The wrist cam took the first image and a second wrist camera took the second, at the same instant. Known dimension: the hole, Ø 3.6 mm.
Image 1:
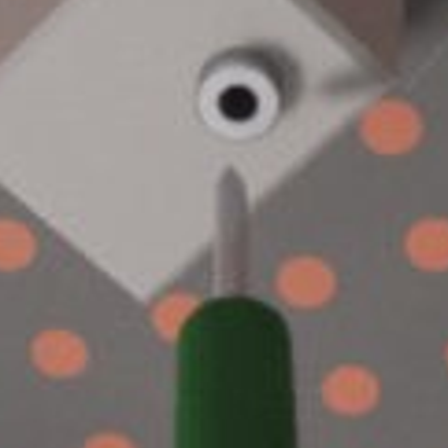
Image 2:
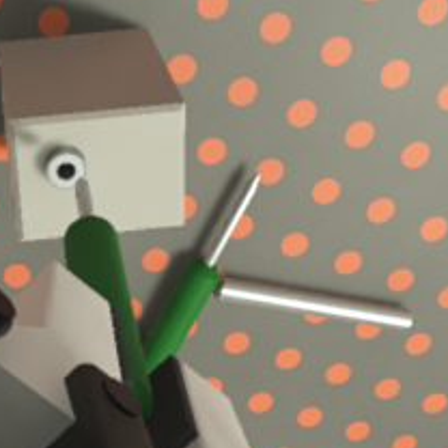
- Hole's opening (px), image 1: (238, 103)
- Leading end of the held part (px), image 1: (229, 166)
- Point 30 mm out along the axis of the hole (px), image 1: (204, 281)
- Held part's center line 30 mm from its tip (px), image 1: (234, 368)
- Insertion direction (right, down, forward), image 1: [0.09, -0.55, 0.83]
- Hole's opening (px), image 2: (66, 171)
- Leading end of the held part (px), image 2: (80, 177)
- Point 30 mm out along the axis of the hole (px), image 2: (84, 253)
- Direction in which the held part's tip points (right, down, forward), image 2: [0.01, -0.48, 0.88]
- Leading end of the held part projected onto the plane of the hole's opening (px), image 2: (76, 161)
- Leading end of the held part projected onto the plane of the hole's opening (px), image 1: (236, 131)
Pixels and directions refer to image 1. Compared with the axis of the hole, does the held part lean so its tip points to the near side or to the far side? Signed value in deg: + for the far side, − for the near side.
0
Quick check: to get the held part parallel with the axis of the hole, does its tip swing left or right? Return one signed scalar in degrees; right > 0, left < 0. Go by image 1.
+6
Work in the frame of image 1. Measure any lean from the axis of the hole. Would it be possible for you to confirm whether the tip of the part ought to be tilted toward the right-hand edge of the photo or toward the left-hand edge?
It ought to be tilted toward the right-hand edge.
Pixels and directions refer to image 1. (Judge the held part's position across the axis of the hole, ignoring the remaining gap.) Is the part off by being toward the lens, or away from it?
Away from the lens, 2.5 mm.
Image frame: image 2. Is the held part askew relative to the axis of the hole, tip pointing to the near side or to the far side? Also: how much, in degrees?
Far side, 5°
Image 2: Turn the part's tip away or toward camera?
toward
